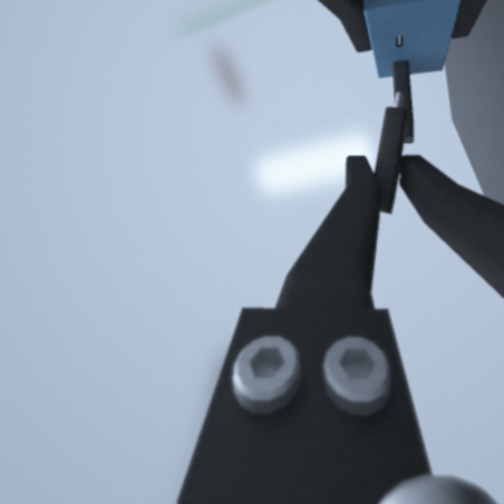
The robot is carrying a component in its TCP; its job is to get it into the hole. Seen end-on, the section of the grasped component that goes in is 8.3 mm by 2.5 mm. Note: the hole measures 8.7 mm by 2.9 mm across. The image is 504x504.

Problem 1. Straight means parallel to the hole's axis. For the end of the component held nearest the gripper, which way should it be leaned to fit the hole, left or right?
right
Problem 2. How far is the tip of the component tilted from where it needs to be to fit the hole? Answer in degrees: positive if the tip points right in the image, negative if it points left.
+12°
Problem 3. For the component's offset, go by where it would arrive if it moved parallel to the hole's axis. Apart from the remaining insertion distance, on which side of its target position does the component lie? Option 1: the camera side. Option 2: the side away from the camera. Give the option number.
1
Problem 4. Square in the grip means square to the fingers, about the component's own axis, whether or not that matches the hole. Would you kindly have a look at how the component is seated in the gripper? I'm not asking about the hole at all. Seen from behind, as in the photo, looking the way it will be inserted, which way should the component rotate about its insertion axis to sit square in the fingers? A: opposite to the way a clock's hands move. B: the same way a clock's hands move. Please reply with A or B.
B
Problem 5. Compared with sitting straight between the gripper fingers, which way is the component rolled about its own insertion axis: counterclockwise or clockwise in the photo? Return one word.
counterclockwise
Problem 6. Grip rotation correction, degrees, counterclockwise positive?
-15°
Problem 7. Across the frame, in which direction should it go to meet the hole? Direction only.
right
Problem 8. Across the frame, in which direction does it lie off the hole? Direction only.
left
